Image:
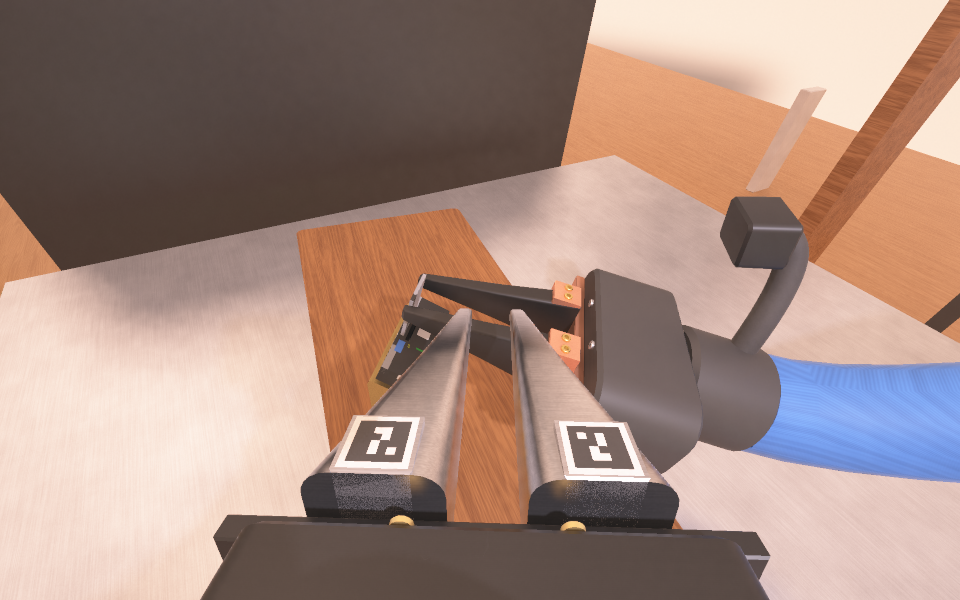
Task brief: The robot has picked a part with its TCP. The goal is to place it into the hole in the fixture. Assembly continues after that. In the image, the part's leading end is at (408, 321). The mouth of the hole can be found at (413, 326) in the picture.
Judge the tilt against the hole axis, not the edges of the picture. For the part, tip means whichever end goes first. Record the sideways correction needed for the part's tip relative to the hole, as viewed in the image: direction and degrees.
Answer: Left, 8°
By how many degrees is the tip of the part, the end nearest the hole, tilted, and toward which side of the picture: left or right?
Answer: 8° to the right
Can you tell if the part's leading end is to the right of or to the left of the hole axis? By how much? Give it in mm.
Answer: left, 4.3 mm
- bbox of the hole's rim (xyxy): [405, 312, 421, 341]
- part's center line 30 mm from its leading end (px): (417, 289)
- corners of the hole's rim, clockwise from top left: (417, 312), (421, 314), (409, 341), (405, 339)
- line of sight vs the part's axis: 40 degrees
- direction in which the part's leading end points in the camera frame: [-0.30, 0.65, 0.70]
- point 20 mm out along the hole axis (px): (424, 307)
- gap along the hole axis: 2.4 mm
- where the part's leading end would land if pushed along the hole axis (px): (407, 323)
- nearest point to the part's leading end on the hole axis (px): (414, 324)
